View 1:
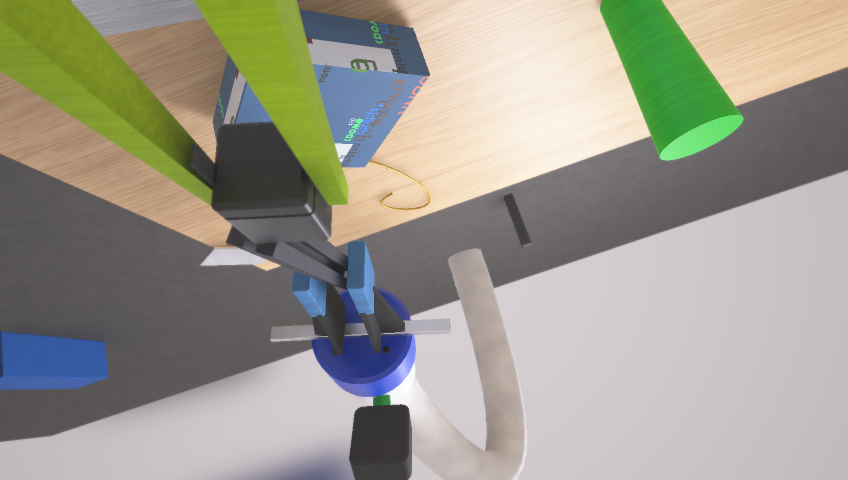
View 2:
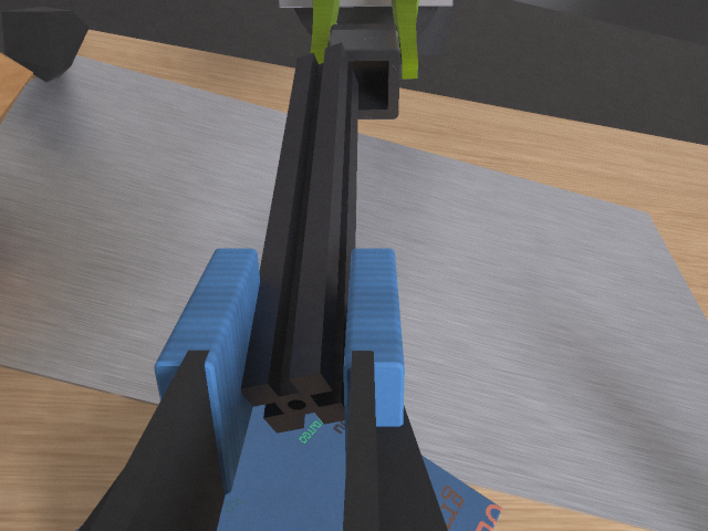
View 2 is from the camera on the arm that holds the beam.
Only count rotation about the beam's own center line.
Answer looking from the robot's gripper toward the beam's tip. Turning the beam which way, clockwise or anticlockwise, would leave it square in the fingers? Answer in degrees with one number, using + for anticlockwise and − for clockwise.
-20
